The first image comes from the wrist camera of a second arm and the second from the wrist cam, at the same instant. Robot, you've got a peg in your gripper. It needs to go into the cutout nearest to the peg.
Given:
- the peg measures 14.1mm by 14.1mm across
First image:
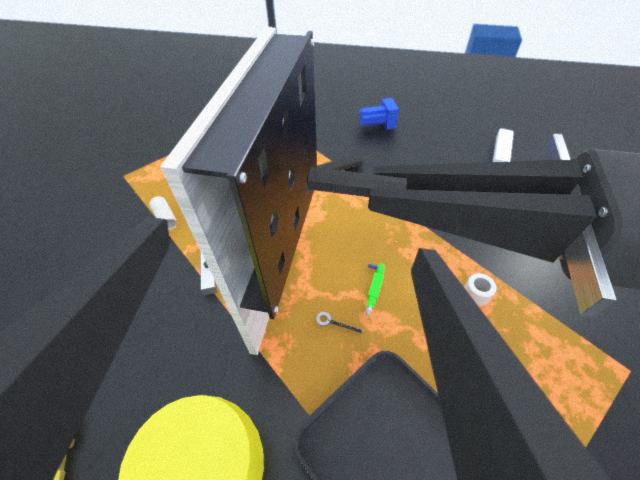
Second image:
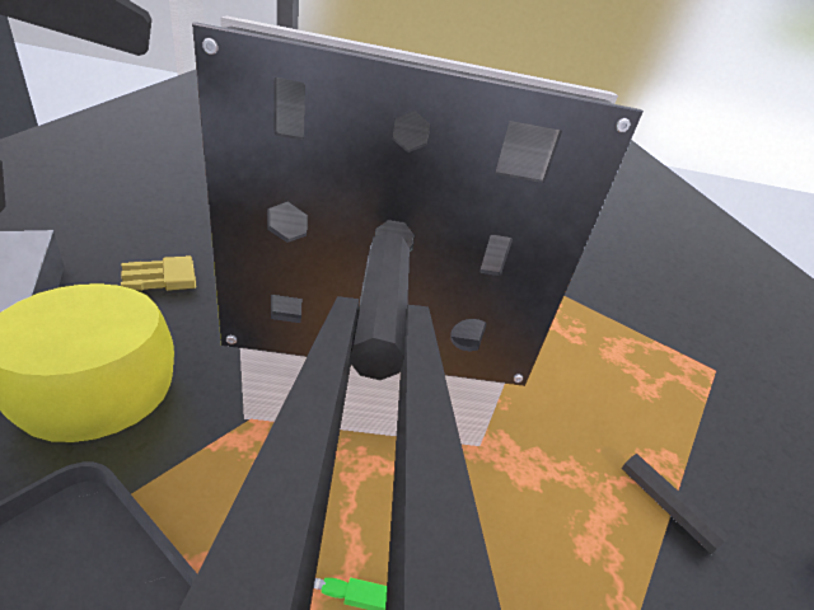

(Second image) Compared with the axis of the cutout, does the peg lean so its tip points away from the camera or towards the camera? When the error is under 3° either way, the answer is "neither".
neither
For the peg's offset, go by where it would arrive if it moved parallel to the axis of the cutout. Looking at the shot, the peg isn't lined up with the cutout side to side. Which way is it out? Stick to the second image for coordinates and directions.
Left
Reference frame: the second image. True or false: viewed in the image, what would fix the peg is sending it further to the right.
True
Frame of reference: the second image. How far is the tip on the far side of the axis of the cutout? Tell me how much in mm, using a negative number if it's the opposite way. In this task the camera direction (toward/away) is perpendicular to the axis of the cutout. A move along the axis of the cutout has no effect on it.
-2.2
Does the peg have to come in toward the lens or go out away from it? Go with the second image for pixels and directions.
out
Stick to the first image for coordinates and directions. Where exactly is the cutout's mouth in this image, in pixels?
[291, 177]
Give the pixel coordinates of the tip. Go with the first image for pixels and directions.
[310, 178]
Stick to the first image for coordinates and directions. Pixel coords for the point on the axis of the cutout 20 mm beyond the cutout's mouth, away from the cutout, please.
[320, 180]
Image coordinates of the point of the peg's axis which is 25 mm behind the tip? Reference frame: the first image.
[347, 183]
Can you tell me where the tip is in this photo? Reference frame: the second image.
[389, 249]
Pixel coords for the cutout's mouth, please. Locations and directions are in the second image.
[393, 239]
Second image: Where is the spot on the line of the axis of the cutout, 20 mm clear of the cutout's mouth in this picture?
[391, 264]
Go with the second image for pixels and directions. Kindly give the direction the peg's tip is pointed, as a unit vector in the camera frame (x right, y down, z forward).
[0.01, -0.58, 0.82]
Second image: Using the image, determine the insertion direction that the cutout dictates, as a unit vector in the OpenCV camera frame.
[0.01, -0.58, 0.82]
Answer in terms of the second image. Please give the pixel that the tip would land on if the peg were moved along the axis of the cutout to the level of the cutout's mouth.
[391, 234]
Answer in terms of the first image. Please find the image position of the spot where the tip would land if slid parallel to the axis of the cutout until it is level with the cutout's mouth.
[291, 176]
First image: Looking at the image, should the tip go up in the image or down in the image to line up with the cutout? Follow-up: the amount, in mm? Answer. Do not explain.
Down, 0.6 mm
